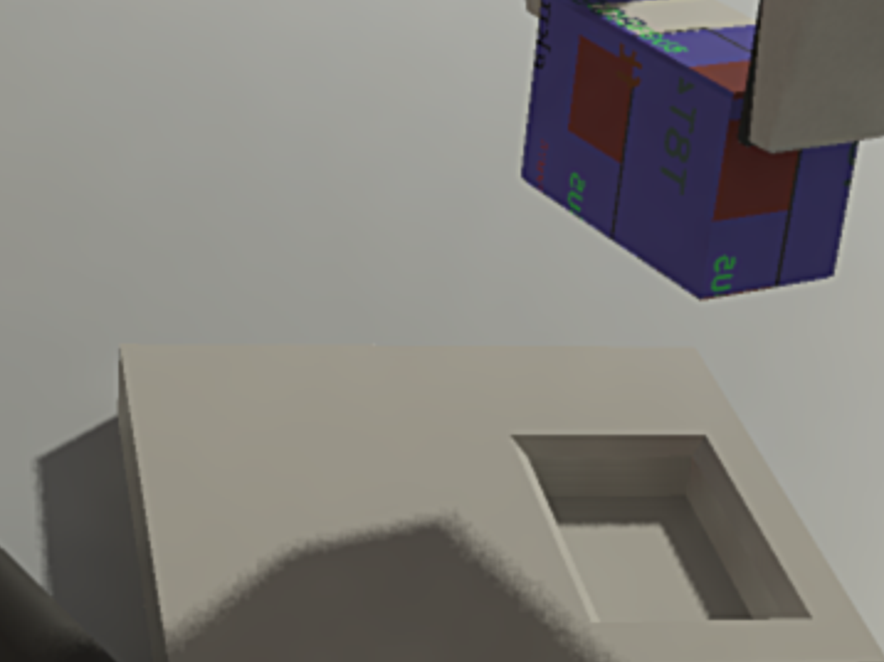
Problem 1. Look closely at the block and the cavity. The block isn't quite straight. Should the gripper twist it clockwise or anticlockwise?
clockwise

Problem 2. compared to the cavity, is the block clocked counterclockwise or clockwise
counterclockwise

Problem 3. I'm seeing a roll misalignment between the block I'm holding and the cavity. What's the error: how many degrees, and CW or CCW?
20° CCW

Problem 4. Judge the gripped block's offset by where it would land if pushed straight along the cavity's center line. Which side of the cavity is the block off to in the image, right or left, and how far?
Left, 2.8 mm

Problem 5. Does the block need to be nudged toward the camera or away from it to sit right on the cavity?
Toward it

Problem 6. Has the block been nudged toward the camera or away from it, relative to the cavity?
Away from it

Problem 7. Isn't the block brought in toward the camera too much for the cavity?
No
